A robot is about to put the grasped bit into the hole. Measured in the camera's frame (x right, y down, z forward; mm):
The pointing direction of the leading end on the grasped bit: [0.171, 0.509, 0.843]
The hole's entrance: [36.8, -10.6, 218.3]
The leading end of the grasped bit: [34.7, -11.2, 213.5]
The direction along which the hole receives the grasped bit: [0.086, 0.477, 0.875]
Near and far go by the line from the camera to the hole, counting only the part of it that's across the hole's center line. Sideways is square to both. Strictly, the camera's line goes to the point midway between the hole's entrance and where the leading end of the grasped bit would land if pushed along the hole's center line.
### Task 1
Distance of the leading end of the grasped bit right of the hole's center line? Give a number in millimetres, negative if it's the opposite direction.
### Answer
-1.4
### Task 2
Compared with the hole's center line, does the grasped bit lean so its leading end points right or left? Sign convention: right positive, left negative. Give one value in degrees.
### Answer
5
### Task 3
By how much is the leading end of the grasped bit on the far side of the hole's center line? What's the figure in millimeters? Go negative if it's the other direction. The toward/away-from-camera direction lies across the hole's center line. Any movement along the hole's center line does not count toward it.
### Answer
-2.0
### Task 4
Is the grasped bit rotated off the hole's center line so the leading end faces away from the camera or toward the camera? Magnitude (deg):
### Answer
2° toward
